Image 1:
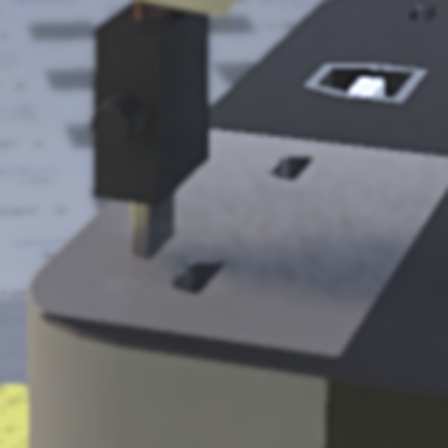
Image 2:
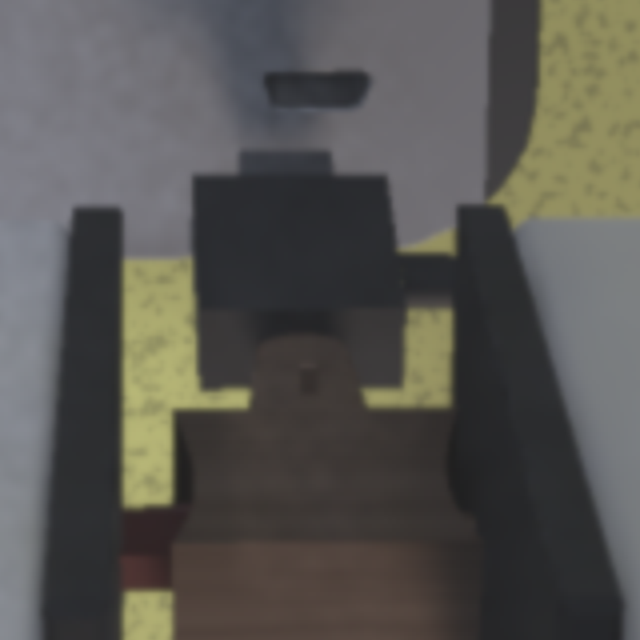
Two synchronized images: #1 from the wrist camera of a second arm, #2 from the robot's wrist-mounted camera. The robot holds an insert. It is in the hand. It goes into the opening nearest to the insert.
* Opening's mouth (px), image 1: (196, 275)
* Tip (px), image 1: (152, 246)
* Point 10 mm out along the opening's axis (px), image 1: (198, 145)
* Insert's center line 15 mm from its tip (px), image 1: (153, 52)
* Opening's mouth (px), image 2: (317, 91)
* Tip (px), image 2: (284, 161)
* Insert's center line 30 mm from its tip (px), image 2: (316, 506)
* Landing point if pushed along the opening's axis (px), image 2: (283, 153)
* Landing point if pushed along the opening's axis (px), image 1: (152, 257)
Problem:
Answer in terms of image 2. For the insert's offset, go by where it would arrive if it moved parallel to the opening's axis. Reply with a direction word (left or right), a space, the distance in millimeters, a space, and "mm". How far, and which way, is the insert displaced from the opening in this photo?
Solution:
left 2.4 mm
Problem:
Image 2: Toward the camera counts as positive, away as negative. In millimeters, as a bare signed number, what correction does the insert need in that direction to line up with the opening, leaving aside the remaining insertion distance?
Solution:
3.9
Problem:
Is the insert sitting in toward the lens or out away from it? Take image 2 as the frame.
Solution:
out
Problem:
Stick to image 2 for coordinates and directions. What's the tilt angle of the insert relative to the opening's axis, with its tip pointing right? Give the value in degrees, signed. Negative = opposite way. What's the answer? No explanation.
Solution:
0
